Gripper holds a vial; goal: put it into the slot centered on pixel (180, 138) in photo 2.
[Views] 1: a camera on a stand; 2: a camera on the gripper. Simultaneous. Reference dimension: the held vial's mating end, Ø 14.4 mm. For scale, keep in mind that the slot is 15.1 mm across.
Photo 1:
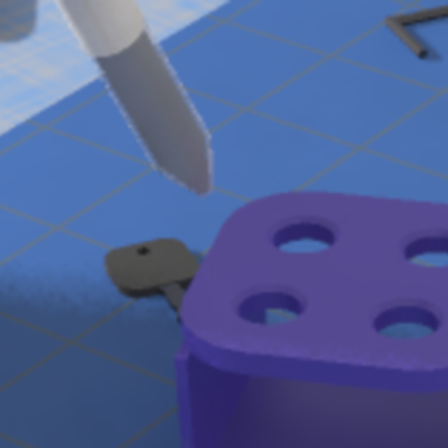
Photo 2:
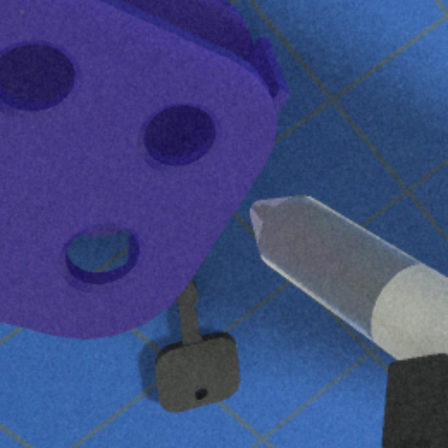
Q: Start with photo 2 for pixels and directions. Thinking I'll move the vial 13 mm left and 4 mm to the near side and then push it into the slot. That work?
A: Not yet. Swing the vial's back end 23° left and 3° to the far side, pivoting on its tip. Then make that move, and slide it straight in.
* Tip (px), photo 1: (205, 192)
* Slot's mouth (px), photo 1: (269, 303)
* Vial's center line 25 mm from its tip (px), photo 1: (158, 111)
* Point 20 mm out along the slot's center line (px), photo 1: (265, 228)
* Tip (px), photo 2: (257, 209)
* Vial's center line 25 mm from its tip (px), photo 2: (328, 255)
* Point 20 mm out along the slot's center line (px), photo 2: (185, 182)
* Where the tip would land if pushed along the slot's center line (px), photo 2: (241, 139)
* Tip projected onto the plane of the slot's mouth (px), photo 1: (213, 309)
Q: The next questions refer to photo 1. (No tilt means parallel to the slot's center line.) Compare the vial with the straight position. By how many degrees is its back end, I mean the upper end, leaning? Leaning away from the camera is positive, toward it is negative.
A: -11°
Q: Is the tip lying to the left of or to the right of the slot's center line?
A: Left
